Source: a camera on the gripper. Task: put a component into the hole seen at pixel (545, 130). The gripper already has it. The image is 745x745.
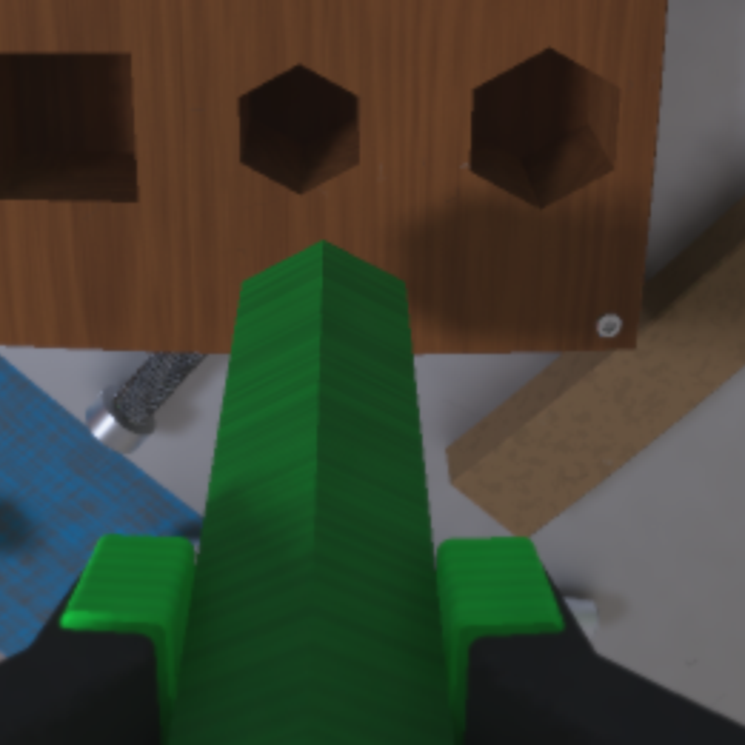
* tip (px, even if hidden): (324, 318)
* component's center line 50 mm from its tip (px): (318, 537)
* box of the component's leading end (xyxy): [251, 249, 396, 384]
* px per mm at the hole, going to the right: 6.4
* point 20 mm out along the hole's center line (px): (567, 178)
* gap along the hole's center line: 22.2 mm
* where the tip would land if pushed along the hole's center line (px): (325, 252)
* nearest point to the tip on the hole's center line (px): (570, 183)
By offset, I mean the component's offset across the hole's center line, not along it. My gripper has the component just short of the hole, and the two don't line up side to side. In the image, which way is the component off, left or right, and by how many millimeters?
Left, 37.5 mm
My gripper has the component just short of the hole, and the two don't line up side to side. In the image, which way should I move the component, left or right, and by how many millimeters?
Right, 37.5 mm
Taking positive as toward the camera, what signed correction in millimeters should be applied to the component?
+13.6 mm
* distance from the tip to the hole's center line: 39.9 mm
